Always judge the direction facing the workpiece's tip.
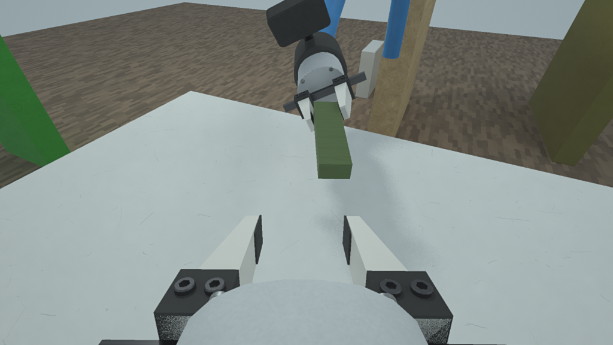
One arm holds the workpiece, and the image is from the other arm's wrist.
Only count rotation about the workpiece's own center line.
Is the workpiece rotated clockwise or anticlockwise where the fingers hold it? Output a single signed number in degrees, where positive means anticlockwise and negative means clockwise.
-24

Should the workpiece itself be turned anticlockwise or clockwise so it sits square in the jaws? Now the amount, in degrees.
24° anticlockwise
